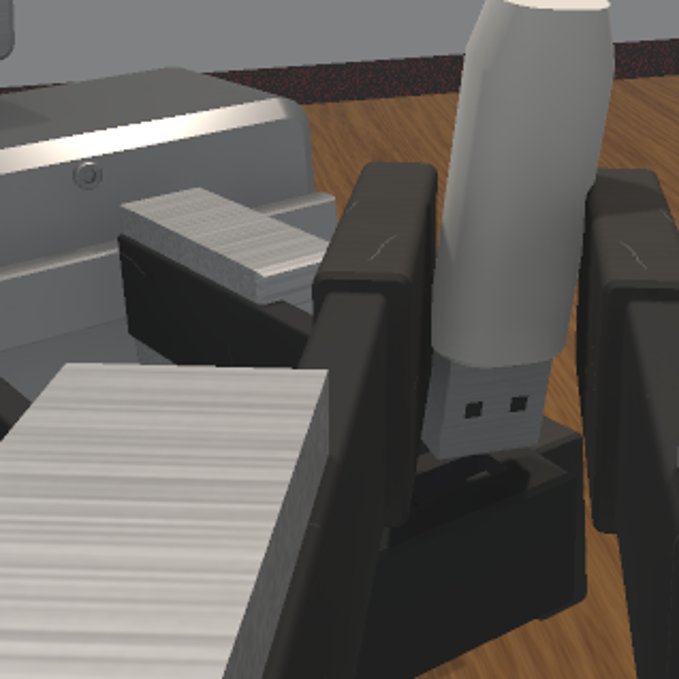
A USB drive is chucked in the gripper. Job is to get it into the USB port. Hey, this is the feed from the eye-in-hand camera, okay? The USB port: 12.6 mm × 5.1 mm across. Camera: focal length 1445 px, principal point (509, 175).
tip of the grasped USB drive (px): (479, 442)
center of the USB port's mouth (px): (448, 477)
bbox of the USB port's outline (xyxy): [385, 449, 509, 507]
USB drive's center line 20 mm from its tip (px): (506, 273)
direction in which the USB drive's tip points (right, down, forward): [-0.14, 0.93, 0.35]
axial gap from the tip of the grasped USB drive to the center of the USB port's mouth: 3.5 mm
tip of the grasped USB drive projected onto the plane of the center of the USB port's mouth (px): (479, 471)
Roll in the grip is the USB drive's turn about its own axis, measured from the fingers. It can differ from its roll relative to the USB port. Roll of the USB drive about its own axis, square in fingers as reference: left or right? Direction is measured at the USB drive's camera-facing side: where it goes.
right
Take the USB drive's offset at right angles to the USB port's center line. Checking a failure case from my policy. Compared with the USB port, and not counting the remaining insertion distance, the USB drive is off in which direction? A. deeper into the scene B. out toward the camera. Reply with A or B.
A
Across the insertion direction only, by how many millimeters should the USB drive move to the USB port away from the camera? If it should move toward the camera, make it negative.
-1.2 mm
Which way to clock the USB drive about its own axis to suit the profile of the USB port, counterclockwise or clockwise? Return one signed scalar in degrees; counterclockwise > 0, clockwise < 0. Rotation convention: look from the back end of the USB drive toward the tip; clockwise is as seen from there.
11
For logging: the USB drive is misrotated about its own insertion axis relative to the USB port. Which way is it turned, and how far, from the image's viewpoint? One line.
clockwise 11 degrees
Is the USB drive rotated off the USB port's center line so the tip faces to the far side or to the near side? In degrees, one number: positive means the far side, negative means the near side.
2
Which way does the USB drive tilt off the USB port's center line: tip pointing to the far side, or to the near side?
far side
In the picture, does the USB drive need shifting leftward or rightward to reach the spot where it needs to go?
It needs shifting leftward.
